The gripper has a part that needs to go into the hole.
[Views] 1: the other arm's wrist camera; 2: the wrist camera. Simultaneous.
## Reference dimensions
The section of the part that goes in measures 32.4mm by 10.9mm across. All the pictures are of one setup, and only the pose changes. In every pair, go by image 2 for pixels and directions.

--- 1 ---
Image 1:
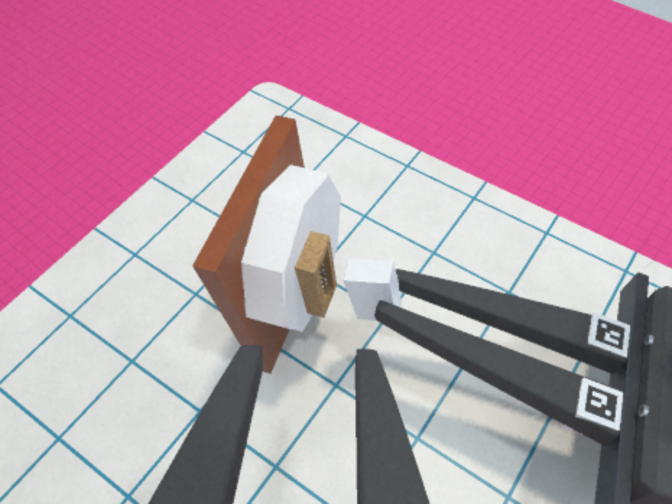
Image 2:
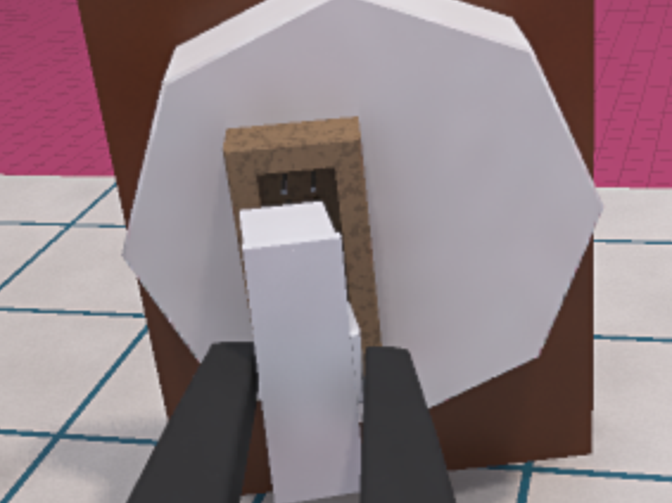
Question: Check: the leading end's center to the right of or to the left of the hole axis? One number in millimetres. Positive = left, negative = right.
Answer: 2.1

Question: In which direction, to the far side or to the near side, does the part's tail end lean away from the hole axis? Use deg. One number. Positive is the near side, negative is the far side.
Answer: 9
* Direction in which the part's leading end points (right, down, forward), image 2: [-0.21, -0.31, 0.93]

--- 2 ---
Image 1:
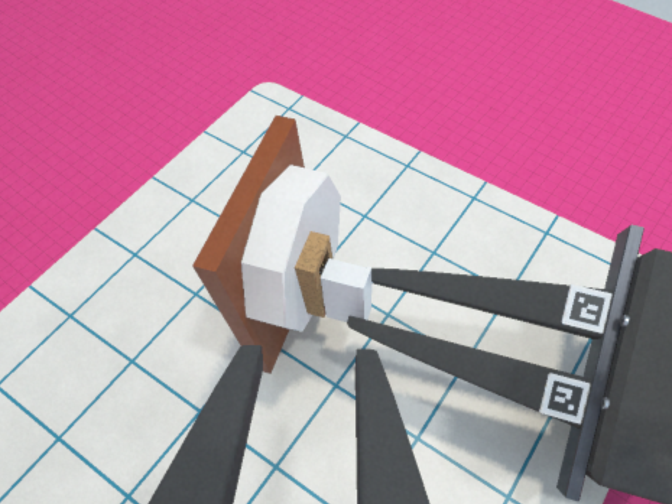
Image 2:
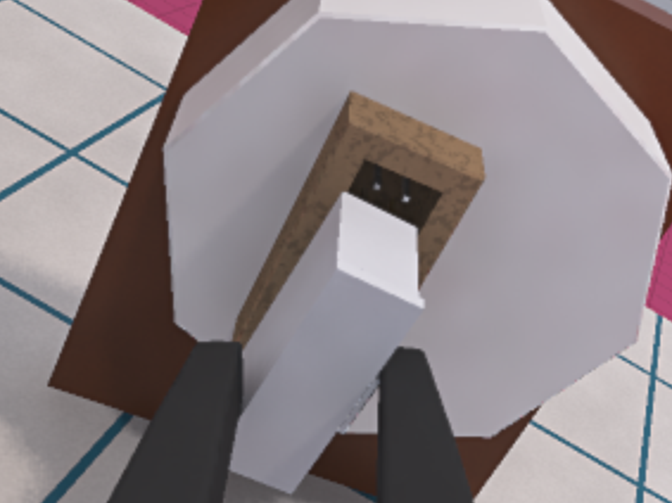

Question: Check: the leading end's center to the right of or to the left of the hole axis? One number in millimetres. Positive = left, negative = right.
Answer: 3.6

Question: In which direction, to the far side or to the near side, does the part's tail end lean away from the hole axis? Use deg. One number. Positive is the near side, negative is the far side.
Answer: 0
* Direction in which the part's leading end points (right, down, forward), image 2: [-0.04, -0.54, 0.84]

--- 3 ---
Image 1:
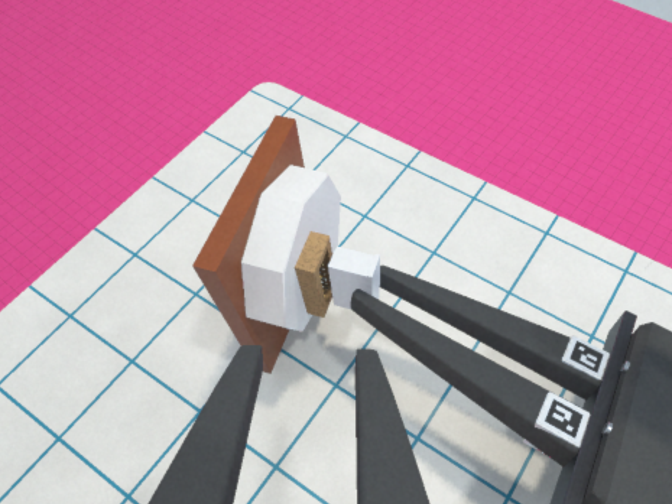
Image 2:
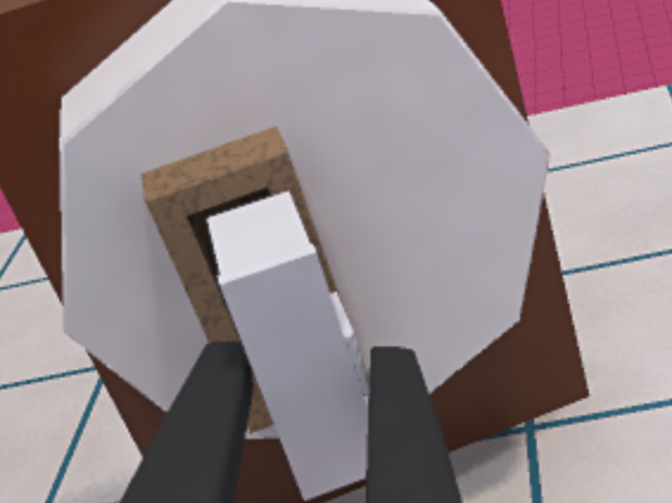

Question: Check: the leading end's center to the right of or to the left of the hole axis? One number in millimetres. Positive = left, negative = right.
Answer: -2.0

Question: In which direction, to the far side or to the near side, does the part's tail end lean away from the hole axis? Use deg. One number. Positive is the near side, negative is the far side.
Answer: 0
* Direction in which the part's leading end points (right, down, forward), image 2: [-0.28, -0.45, 0.84]
